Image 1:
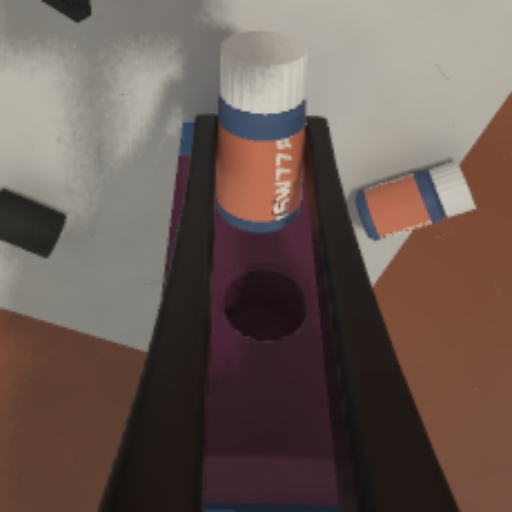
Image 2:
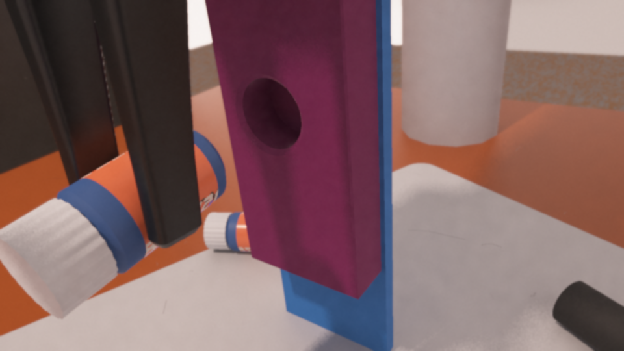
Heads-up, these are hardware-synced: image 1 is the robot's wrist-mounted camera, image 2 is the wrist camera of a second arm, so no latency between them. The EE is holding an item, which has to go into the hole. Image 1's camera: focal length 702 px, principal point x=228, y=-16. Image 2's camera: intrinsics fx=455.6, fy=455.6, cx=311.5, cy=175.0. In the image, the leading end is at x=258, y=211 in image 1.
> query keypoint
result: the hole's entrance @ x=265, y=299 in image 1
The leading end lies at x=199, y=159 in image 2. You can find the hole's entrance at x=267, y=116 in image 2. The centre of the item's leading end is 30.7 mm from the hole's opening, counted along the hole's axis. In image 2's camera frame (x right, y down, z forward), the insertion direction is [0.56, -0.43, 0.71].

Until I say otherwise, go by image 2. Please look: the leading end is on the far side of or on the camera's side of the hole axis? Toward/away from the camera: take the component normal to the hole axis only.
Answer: camera's side
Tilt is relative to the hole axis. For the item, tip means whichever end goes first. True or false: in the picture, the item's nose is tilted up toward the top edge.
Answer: True
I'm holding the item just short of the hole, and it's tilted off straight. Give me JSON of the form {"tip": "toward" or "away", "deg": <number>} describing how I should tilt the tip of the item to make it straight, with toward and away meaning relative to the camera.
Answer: {"tip": "away", "deg": 3}
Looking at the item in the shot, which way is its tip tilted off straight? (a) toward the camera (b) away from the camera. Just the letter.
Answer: a
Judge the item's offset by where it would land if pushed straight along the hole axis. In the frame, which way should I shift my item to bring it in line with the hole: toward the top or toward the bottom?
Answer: top
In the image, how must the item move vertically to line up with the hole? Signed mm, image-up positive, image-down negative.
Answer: +1.5 mm
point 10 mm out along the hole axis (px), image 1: x=266, y=272
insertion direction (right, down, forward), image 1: [-0.02, 0.91, 0.42]
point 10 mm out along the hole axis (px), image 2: x=245, y=128
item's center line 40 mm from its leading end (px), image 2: x=53, y=260
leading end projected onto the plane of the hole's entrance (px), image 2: x=275, y=118
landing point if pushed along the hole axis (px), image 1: x=254, y=298
